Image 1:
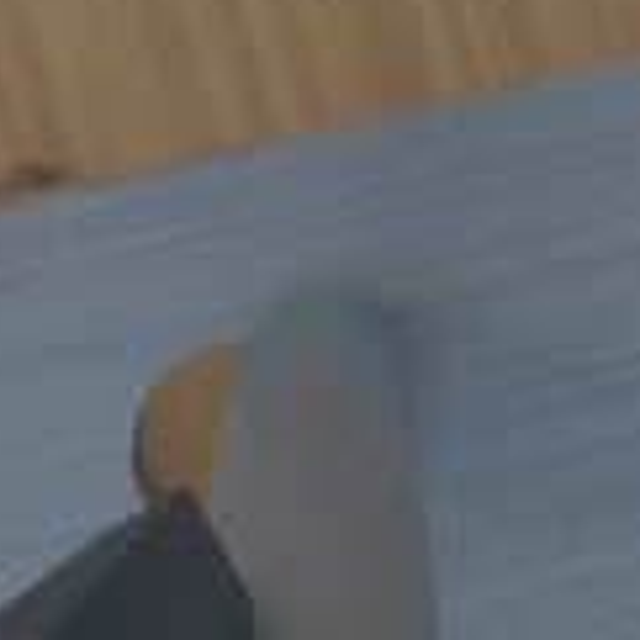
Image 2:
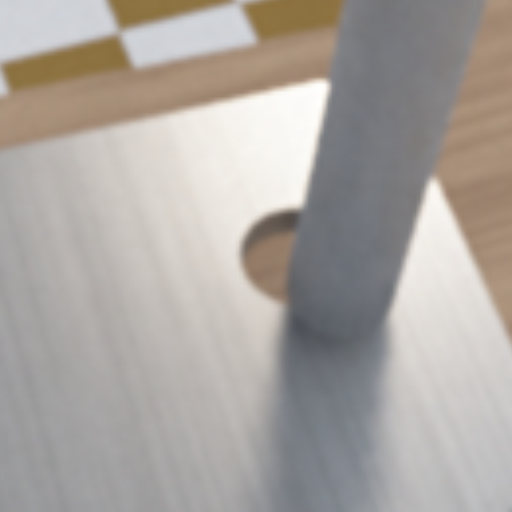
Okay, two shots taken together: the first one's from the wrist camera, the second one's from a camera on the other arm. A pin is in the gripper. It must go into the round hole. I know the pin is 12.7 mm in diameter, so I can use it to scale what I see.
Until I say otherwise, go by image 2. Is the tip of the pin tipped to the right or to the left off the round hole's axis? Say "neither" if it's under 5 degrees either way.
neither
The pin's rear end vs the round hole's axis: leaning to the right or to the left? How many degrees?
right, 3 degrees
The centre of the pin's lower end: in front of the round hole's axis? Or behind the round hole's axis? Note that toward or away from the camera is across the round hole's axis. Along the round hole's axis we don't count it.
in front
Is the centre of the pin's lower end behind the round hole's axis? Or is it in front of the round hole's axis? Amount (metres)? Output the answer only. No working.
in front, 0.0050 m
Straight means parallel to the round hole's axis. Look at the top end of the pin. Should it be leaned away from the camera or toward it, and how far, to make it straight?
Away from the camera, 3 degrees
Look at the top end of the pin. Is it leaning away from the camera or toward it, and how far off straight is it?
Toward the camera, 3 degrees
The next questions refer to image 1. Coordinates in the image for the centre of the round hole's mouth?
(233, 446)
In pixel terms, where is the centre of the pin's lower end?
(320, 393)
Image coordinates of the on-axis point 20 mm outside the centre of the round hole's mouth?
(200, 541)
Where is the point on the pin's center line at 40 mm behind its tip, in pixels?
(315, 565)
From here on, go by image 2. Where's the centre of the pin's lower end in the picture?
(340, 288)
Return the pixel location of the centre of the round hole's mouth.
(299, 255)
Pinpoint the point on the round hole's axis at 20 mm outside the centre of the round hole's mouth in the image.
(312, 151)
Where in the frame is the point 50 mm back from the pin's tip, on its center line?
(409, 20)
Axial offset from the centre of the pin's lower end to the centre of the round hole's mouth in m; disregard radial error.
0.0018 m
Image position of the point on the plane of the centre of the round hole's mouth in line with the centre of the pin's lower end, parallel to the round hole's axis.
(339, 297)
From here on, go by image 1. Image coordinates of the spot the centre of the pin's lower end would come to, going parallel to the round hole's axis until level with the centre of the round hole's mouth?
(322, 386)
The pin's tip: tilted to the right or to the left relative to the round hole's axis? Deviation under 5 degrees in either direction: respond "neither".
neither
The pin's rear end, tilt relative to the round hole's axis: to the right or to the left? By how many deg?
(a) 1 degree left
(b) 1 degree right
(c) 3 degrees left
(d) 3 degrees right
d
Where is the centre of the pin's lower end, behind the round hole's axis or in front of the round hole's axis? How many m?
in front, 0.0056 m
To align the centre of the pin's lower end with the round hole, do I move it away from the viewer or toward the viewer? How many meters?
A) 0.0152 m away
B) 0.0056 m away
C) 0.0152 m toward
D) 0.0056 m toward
B
